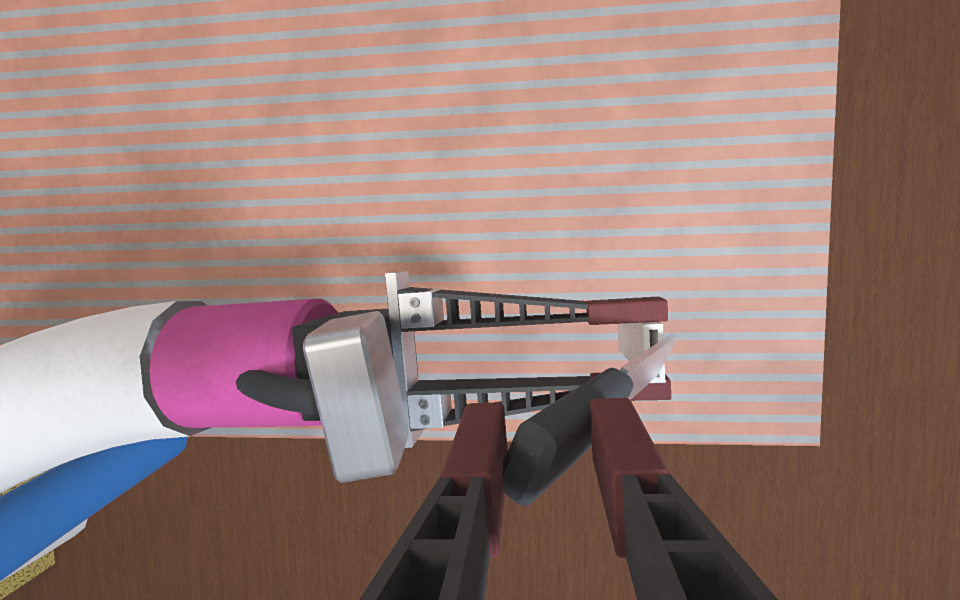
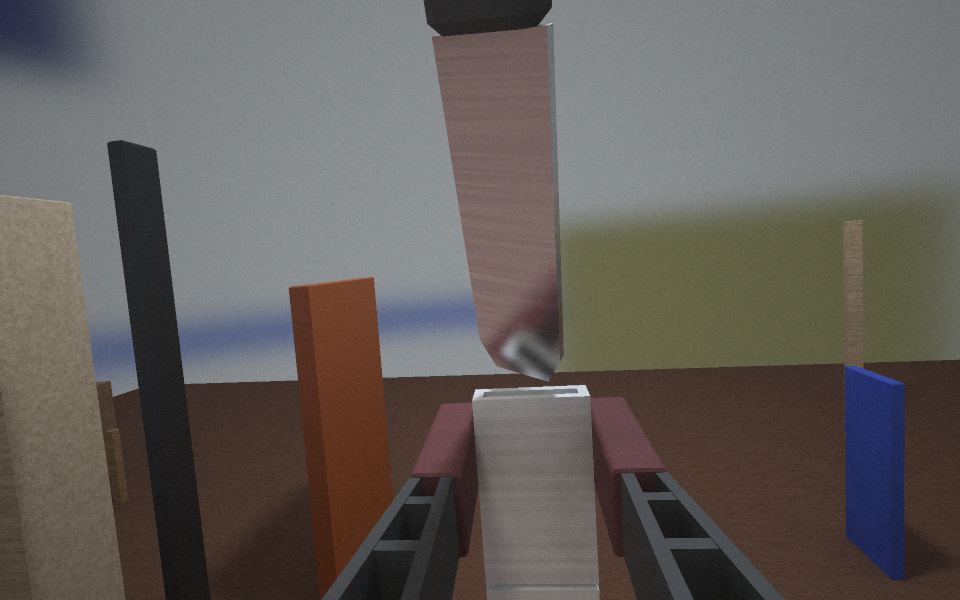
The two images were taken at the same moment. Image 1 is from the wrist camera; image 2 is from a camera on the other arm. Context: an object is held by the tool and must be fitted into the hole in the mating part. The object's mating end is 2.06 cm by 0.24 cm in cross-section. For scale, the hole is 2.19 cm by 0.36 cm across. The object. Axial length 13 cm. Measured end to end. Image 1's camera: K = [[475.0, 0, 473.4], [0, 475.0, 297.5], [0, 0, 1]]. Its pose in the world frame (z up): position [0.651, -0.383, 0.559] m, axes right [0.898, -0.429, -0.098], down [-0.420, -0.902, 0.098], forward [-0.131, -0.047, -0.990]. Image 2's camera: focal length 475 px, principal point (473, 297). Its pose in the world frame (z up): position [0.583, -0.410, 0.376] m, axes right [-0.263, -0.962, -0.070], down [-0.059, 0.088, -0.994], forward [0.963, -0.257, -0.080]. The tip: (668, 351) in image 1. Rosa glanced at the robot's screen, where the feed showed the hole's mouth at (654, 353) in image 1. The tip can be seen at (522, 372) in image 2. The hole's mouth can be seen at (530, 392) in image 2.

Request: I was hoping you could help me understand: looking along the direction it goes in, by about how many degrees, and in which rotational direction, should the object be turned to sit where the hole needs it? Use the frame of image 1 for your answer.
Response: 27° counterclockwise
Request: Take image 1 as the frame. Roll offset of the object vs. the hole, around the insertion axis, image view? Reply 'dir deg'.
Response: cw 27
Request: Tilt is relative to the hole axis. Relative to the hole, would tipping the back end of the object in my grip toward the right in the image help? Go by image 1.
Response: Yes
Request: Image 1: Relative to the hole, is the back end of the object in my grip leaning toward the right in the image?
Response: No
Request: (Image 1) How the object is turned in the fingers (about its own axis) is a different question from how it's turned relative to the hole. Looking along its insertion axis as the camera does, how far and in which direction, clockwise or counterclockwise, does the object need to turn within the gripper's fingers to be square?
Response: It needs to turn 28° counterclockwise in the fingers.
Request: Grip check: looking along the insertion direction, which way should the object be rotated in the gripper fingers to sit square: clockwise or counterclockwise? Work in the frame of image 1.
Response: Counterclockwise
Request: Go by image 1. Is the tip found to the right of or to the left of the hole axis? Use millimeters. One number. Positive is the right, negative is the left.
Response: 5.2
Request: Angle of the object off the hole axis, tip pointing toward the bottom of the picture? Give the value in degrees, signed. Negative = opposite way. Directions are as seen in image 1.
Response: -1
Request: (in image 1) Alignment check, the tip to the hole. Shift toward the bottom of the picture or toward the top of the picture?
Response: Down
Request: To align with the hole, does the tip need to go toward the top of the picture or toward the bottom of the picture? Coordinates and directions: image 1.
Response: Down
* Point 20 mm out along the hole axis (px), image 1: (666, 364)
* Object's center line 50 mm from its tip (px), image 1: (634, 378)
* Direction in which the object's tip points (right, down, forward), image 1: [0.58, -0.10, 0.81]
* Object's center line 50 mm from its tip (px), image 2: (503, 174)
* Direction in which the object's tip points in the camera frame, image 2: [0.13, 0.82, 0.56]
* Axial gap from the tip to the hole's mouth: 3.4 mm
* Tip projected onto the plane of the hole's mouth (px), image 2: (523, 386)
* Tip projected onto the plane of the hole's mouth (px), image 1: (666, 349)
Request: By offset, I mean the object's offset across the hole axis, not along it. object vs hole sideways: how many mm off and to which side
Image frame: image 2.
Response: 1.4 mm, left
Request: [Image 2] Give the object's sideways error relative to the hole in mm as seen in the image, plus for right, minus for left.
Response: -1.4 mm
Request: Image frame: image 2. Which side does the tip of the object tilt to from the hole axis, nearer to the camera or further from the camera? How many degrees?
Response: Further, 28°
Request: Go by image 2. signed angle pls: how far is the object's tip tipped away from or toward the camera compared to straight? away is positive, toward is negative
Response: +28°
